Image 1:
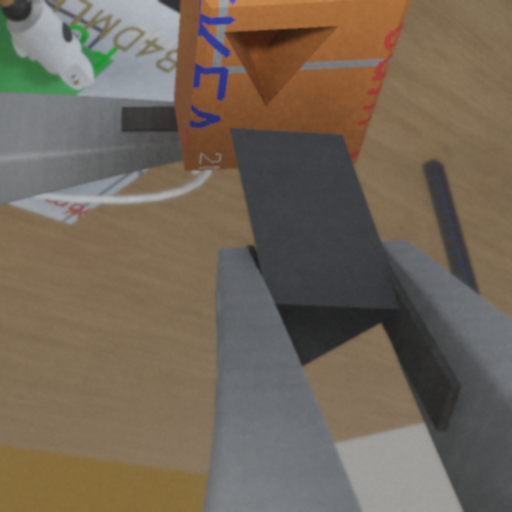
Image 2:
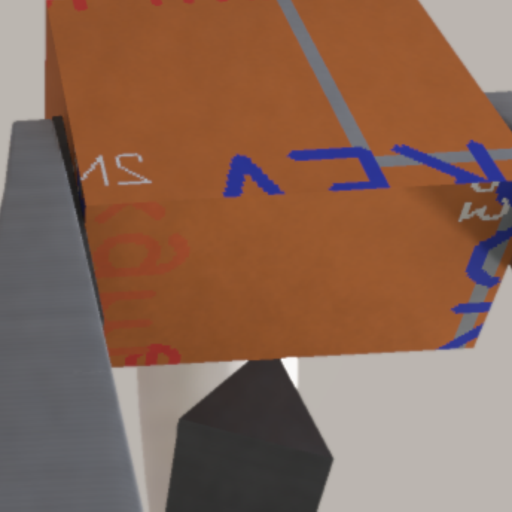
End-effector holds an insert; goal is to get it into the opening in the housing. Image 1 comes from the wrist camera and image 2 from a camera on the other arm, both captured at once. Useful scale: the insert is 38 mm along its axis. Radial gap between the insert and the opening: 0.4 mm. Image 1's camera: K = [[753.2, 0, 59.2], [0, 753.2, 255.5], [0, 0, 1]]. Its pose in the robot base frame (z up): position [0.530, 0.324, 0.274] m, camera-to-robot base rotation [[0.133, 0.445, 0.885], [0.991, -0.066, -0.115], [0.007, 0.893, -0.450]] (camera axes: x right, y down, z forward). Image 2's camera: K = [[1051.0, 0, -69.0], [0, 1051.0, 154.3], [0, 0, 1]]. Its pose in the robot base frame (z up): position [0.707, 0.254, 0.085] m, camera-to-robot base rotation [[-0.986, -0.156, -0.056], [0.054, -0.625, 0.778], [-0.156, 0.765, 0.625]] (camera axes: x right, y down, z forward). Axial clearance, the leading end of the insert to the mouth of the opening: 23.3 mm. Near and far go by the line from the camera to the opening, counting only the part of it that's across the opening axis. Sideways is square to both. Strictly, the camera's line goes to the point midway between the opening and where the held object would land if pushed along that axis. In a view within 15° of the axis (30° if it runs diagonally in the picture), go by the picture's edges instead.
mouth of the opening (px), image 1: [275, 56]
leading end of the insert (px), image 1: [276, 155]
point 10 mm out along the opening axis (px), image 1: [285, 88]
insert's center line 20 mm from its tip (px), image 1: [298, 239]
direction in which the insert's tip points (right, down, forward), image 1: [0.00, -0.77, 0.63]
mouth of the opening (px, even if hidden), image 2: [314, 267]
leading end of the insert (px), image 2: [260, 404]
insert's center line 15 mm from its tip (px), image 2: [246, 465]
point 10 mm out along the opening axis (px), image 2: [301, 319]
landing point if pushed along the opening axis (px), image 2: [286, 290]
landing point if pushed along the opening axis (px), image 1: [254, 76]

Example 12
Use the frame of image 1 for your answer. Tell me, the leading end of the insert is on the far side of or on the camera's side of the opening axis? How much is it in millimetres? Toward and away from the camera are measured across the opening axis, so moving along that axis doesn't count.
3 mm to the far side

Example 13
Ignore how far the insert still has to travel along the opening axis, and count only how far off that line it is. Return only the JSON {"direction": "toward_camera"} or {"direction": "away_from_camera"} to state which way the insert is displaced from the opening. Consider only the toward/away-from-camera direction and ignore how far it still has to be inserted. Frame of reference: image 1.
{"direction": "away_from_camera"}

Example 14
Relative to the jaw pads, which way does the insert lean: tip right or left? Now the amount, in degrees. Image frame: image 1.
0°

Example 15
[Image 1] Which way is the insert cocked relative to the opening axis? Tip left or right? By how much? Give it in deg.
0°

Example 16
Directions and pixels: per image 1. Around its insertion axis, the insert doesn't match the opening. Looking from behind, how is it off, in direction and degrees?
Clockwise by 8°
